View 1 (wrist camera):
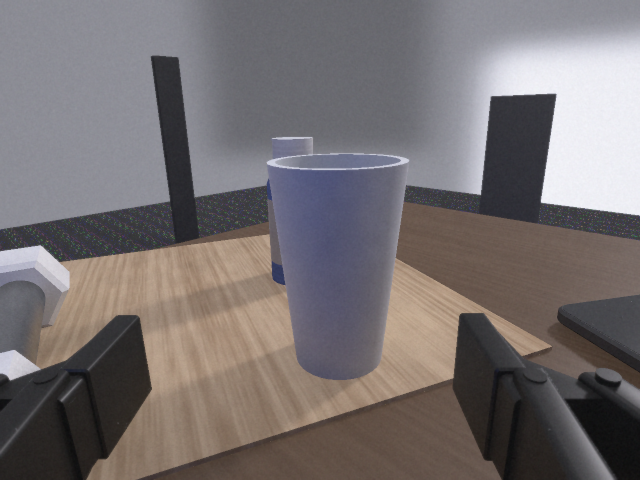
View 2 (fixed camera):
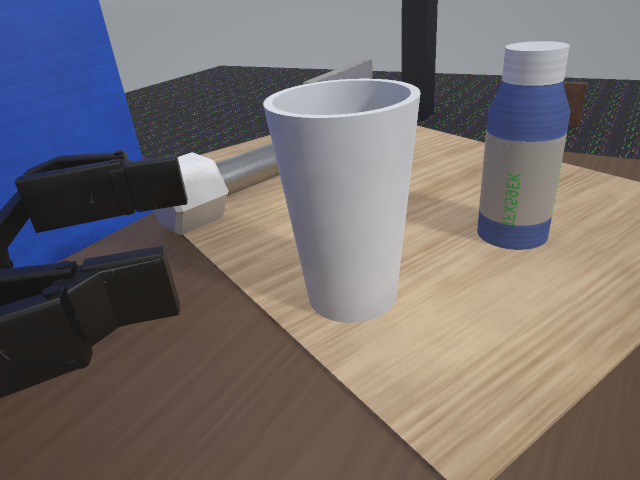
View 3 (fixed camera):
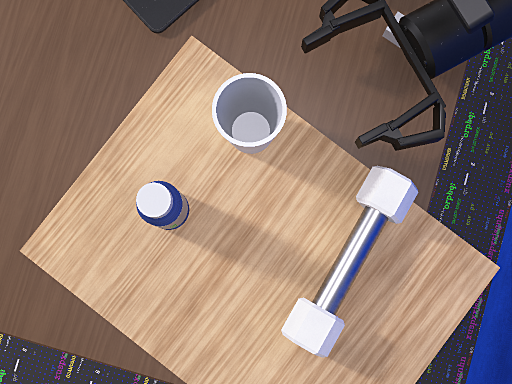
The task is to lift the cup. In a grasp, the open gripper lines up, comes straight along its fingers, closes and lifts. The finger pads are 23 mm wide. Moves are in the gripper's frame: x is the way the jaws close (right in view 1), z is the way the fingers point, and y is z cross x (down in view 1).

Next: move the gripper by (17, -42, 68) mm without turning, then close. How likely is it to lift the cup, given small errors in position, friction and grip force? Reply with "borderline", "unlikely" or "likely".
likely
